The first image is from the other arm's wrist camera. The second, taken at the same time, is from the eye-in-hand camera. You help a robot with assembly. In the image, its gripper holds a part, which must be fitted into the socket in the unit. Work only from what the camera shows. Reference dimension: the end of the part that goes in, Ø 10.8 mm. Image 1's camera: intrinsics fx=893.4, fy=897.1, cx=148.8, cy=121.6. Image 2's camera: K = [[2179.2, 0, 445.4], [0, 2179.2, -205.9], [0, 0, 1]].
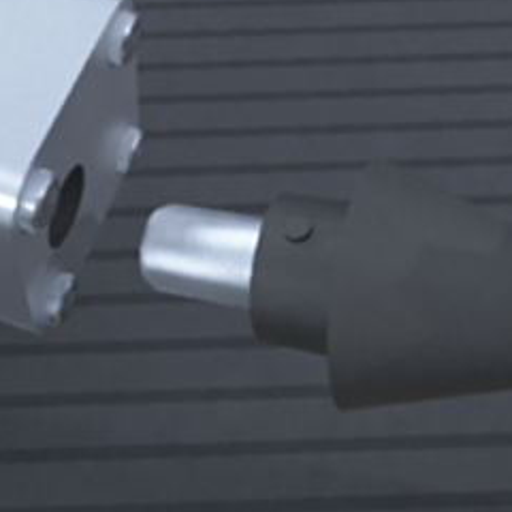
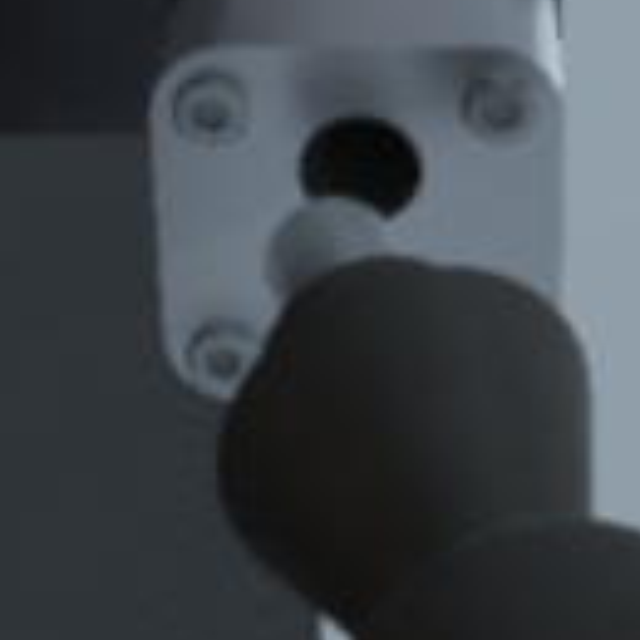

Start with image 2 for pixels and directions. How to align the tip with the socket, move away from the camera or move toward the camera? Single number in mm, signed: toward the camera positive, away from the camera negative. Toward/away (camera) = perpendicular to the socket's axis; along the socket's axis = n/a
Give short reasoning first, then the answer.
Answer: Image 2: tip at (323, 248), socket at (360, 170)
Image 1: tip at (158, 245), socket at (67, 206)
Let g be the gap along the axis, d the offset away from image 2's camera, and s the offset to the right in image 2
s ≈ -2.5 mm
In image 2 it looks 6.6 mm out along the axis: 0.51 g + 0.86 d + 0.01 s = 6.6
In image 1 it looks 12.4 mm out along the axis: 0.96 g + 0.15 d - 0.23 s = 12.4
Solving: g = 12.2 mm, d = 0.4 mm
Answer: 0.4
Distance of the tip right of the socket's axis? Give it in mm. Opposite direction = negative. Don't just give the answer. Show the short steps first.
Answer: Tip at (323, 248), socket at (360, 170)
Gap along the axis ≈ 12.2 mm
Pushed straight in, it lands at (331, 171)
Its miss has a component of 28.7 px left
Scale that way ≈ 11.36 px/mm
Offset = 28.7 / 11.36 = 2.5 mm
Answer: -2.5
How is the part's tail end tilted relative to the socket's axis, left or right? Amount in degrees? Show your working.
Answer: Tip at (323, 248)
30 mm back along its center line: (424, 470)
If it were straight, that would be at (298, 485)
The difference has a component of 123.9 px right
At about 14.23 px/mm, that's 123.9 / 14.23 = 8.7 mm
Its tail end leans asin(8.7 / 30) = 17° that way, so its tip points left
Answer: right, 17 degrees
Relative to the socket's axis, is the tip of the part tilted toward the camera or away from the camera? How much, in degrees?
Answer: away, 2 degrees
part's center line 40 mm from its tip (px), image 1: (496, 306)
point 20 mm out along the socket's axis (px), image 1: (217, 256)
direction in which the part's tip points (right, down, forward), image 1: [-0.89, -0.10, 0.45]
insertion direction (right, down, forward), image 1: [-0.93, -0.28, 0.22]
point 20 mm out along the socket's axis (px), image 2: (350, 301)
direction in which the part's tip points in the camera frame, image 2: [-0.29, -0.34, 0.90]
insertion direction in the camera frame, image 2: [0.01, -0.36, 0.93]
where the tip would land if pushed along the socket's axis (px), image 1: (69, 216)
